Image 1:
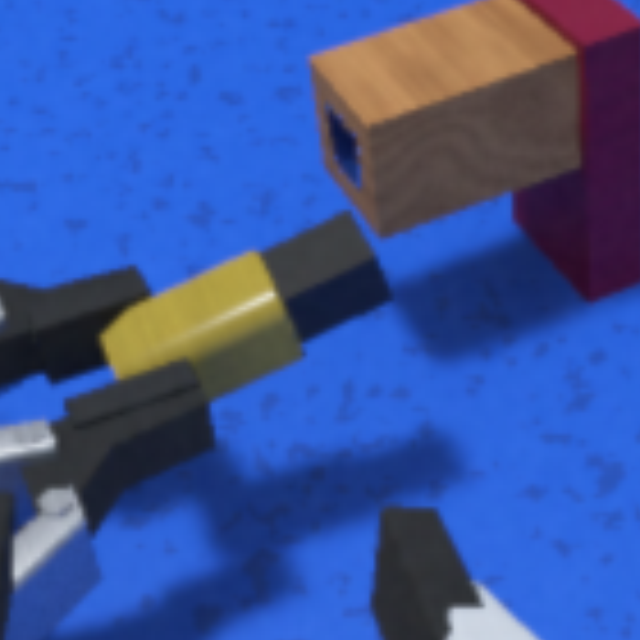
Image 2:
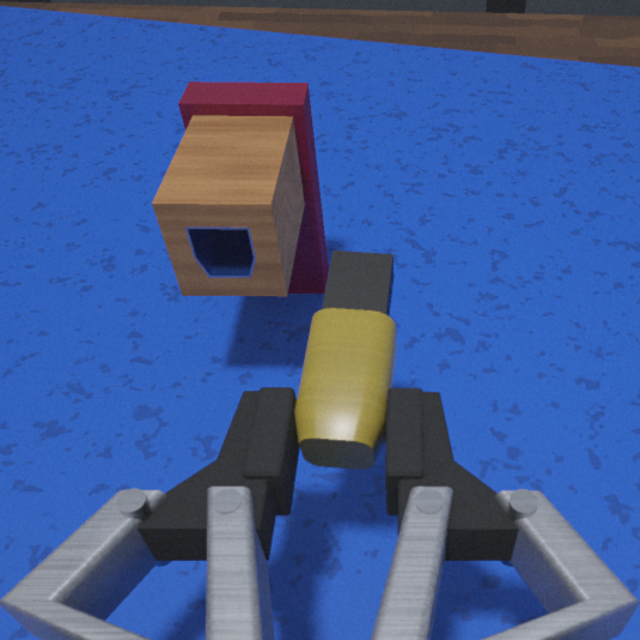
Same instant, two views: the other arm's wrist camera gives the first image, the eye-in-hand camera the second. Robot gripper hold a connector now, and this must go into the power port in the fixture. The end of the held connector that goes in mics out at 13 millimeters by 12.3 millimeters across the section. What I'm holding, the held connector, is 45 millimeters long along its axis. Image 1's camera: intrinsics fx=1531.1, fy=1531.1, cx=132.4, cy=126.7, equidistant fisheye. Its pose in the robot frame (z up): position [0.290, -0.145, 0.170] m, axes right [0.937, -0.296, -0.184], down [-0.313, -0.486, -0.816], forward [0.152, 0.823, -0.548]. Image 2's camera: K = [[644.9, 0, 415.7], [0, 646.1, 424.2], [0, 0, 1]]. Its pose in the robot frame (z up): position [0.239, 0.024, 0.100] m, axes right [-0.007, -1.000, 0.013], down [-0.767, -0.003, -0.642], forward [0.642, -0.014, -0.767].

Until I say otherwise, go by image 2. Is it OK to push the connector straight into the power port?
Not yet. Tilt the connector's tail end 13° closer to the camera, pivoting on its tip. Shift the connector 31 mm left and 11 mm farther from the camera. Then slide it straight in.
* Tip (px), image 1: [373, 257]
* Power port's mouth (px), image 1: [344, 148]
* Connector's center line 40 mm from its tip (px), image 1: [150, 365]
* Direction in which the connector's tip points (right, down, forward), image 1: [0.90, -0.43, -0.03]
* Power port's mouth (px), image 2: [223, 253]
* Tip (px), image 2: [364, 270]
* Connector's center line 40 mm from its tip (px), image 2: [341, 430]
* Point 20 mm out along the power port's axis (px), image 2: [206, 309]
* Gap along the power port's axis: 9 mm
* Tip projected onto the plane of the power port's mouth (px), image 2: [366, 246]
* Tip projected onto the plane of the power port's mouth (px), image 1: [425, 238]
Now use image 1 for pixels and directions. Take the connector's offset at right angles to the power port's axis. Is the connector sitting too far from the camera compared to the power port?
No
